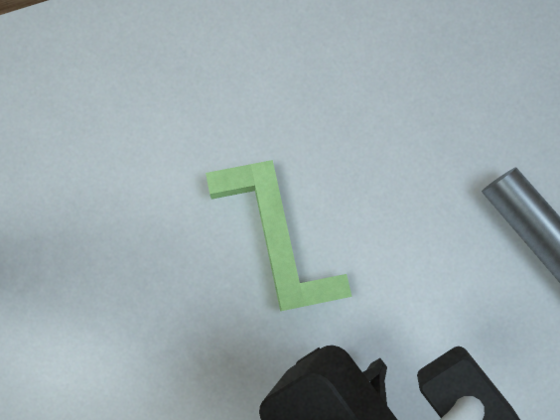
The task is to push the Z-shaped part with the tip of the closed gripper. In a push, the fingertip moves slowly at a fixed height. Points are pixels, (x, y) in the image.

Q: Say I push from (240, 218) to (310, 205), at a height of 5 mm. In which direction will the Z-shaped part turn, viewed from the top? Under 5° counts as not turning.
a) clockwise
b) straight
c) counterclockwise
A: a

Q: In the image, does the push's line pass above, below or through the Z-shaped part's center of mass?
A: Above it

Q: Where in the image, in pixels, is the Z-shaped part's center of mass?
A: (276, 235)

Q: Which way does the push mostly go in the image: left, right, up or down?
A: right
